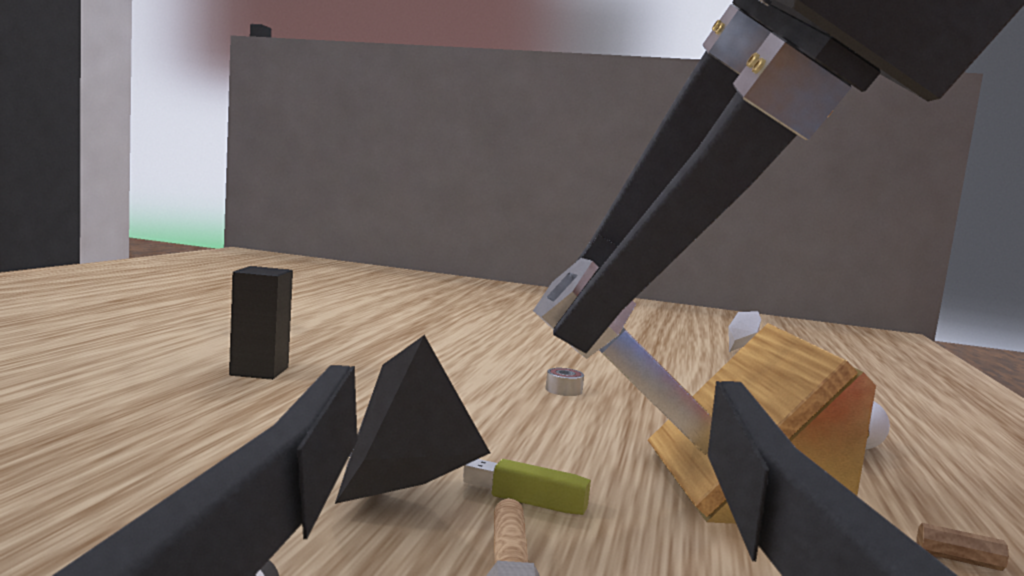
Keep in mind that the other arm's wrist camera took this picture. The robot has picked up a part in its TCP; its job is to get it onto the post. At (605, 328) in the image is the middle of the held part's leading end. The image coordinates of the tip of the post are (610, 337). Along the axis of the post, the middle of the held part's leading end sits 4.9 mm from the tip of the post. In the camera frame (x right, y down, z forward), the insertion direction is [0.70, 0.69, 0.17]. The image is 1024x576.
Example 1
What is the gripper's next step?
Roll the part 5° clockwise, as seen from its tail end. Shift the part 1.3 mm toward the bottom of the picture and 3.0 mm further from the camera. Then push it straight on.

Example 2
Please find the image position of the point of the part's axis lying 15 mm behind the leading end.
(577, 301)

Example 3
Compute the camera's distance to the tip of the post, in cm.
28.2 cm

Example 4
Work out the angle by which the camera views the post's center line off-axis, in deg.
72

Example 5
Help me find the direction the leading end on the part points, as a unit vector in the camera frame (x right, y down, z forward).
[0.72, 0.67, 0.20]

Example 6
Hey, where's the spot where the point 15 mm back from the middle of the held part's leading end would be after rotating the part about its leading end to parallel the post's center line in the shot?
(578, 300)
